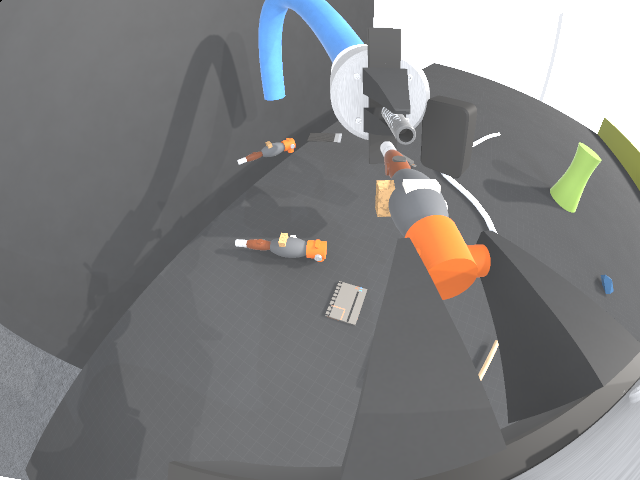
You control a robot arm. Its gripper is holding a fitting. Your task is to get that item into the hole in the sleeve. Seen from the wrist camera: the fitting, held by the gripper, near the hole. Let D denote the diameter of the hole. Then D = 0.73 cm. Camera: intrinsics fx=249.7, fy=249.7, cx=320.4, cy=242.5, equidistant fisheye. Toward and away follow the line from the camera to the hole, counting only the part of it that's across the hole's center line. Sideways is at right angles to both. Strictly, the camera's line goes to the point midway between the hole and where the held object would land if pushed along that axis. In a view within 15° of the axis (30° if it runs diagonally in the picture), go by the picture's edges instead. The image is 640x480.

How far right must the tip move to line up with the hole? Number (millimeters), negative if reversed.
11.2

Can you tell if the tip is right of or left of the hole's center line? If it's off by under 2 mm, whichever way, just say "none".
left

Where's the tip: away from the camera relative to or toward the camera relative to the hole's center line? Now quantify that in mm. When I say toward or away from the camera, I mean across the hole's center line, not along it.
away, 0.8 mm

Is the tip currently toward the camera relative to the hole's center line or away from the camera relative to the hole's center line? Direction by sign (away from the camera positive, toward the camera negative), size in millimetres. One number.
0.8

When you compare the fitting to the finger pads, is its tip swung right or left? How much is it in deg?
right, 3°

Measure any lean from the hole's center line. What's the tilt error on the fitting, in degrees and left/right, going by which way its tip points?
2° left

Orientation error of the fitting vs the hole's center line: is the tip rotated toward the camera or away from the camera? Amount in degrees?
away, 5°
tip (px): (386, 147)
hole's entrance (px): (406, 135)
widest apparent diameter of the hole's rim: 15 px
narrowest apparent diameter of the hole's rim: 13 px
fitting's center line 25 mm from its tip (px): (398, 169)
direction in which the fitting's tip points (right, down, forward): [0.03, -0.67, 0.74]
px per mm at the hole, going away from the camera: 1.8
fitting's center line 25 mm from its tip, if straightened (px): (398, 174)
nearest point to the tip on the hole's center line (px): (406, 135)
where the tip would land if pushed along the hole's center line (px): (386, 147)
